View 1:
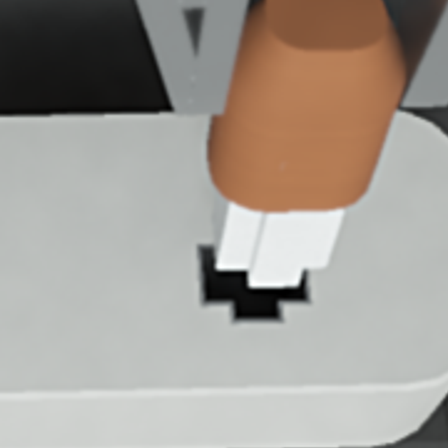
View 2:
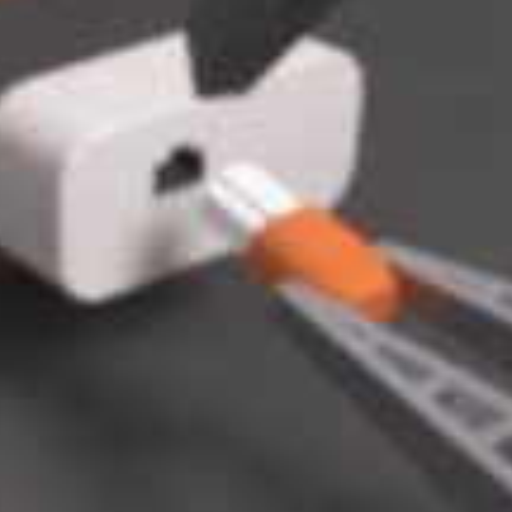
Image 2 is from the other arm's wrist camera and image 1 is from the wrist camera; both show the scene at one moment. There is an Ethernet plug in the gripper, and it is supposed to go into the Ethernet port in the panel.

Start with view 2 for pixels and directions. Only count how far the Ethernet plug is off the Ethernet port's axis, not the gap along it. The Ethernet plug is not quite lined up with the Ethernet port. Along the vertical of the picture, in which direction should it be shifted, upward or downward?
Downward

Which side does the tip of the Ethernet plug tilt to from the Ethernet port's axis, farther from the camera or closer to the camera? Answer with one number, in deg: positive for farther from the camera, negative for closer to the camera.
-5
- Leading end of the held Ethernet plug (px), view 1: (267, 243)
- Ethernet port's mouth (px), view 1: (253, 273)
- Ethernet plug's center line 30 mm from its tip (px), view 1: (312, 66)
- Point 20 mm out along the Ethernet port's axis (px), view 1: (275, 203)
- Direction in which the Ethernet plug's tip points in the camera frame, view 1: [-0.02, 0.53, 0.85]
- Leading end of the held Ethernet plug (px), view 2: (226, 192)
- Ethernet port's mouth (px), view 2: (179, 173)
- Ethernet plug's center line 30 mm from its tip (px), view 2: (341, 286)
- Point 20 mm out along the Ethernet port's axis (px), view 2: (254, 214)
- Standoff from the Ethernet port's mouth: 12.6 mm
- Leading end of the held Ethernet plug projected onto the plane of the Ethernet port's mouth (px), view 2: (179, 166)
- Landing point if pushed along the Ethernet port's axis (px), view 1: (254, 284)

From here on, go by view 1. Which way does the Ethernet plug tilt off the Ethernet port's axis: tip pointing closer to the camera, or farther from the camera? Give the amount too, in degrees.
Closer, 10°

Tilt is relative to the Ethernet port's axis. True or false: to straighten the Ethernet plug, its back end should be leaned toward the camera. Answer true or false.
true

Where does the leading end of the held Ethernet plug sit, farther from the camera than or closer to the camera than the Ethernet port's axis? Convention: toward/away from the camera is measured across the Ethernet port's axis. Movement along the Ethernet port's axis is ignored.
Closer

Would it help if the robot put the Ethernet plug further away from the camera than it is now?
Yes
